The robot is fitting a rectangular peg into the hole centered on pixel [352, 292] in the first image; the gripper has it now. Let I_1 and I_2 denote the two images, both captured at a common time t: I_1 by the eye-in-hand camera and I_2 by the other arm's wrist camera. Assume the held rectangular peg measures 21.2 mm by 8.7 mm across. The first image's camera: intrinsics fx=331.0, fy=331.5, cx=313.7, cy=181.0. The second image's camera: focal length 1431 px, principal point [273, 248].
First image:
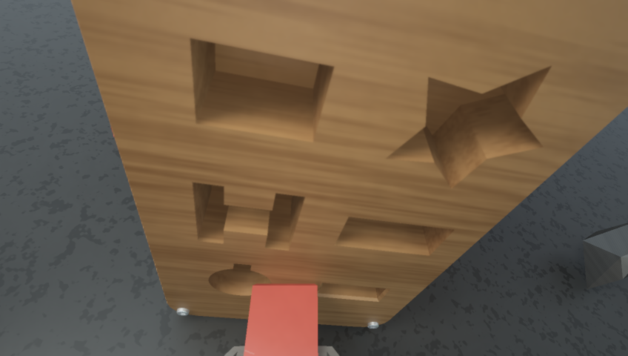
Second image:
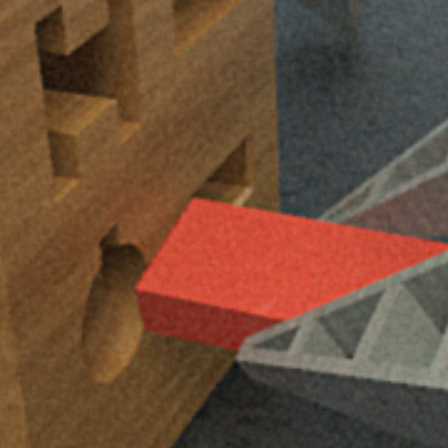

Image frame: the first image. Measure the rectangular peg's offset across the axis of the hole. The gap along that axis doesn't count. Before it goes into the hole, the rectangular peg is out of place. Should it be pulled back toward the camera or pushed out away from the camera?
Pushed out

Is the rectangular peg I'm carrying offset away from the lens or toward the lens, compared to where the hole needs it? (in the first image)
It's offset toward the lens.

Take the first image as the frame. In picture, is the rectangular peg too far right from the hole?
No

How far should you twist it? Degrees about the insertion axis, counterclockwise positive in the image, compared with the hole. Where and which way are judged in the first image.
-12

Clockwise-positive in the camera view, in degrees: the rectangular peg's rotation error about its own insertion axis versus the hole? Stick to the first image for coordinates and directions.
-12°
